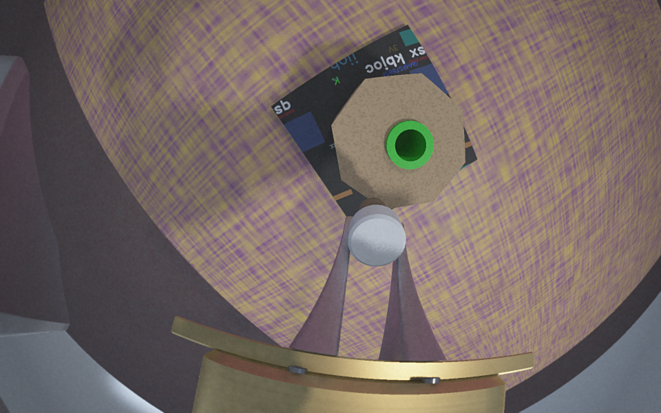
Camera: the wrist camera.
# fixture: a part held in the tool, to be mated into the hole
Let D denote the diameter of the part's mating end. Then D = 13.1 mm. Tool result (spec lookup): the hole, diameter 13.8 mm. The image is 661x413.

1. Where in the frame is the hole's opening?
[410, 145]
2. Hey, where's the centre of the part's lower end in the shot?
[372, 211]
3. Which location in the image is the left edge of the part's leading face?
[358, 210]
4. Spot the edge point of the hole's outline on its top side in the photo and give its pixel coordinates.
[412, 129]
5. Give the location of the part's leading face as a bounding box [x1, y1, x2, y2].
[358, 197, 386, 224]
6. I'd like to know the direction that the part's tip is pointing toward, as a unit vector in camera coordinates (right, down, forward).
[0.11, -0.31, 0.94]
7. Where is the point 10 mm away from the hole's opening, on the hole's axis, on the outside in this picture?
[417, 149]
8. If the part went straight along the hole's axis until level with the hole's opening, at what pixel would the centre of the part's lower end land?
[371, 204]
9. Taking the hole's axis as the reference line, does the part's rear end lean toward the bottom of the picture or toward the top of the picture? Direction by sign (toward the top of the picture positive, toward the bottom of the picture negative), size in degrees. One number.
5
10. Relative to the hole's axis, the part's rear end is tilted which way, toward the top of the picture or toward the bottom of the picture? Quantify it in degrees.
5° up
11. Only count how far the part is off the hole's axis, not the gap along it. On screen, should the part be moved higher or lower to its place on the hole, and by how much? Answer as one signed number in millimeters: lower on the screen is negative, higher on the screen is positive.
+27.1 mm
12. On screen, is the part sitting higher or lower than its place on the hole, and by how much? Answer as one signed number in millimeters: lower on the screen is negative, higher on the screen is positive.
-27.1 mm
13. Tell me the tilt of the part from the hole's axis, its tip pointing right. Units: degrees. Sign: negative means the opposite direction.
4
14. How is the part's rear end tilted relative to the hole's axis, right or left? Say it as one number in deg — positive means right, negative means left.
-4
